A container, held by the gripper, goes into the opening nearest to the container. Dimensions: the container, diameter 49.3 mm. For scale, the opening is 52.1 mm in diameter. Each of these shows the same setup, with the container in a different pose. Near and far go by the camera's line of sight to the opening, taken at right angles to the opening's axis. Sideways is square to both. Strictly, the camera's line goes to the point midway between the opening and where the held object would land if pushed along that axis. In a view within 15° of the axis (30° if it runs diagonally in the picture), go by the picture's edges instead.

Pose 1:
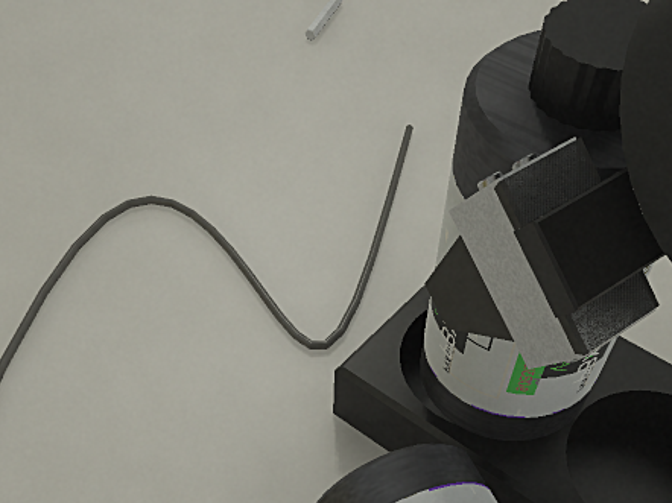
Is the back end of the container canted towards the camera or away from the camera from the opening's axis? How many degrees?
1 degree towards
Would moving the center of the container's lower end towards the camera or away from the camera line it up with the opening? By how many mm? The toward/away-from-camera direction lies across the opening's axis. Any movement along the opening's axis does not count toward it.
4.1 mm away
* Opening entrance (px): (485, 360)
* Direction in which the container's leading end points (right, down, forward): [0.01, 0.52, 0.85]

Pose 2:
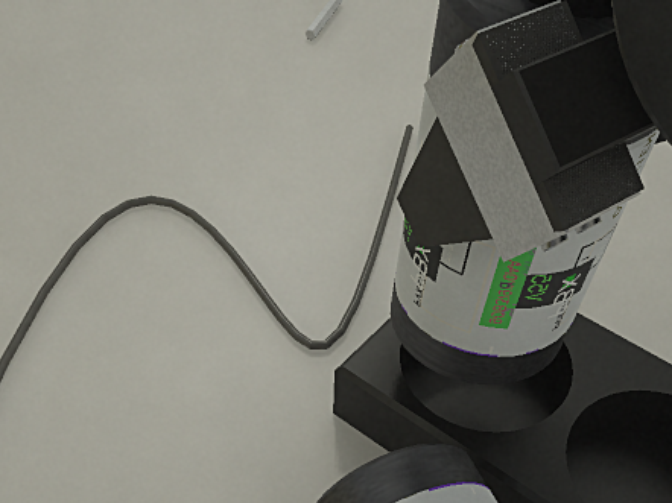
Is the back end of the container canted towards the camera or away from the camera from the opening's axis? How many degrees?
2 degrees away
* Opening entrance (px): (485, 360)
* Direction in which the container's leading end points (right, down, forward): [-0.04, 0.54, 0.84]

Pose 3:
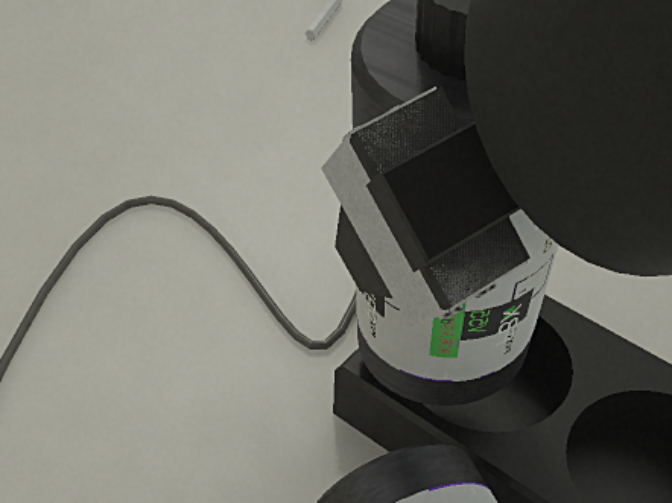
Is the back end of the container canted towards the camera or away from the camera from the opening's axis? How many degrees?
3 degrees towards
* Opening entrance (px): (485, 360)
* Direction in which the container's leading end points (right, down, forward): [0.06, 0.50, 0.87]

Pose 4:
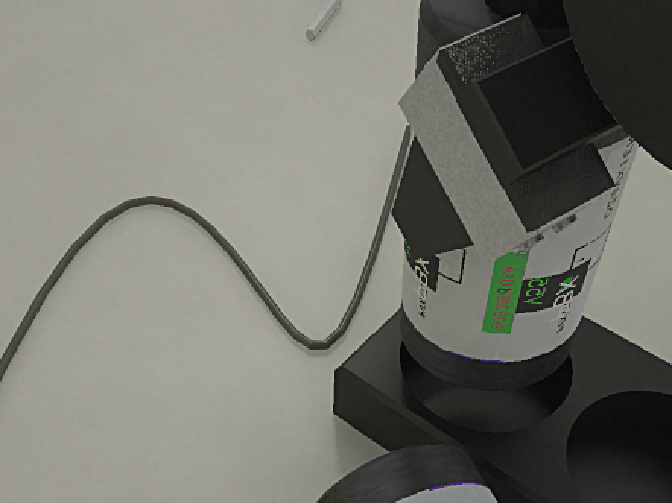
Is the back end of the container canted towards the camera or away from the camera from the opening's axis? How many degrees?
2 degrees away
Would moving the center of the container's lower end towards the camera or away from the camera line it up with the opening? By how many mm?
1.1 mm towards
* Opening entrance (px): (485, 360)
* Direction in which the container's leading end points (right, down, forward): [0.04, 0.57, 0.82]
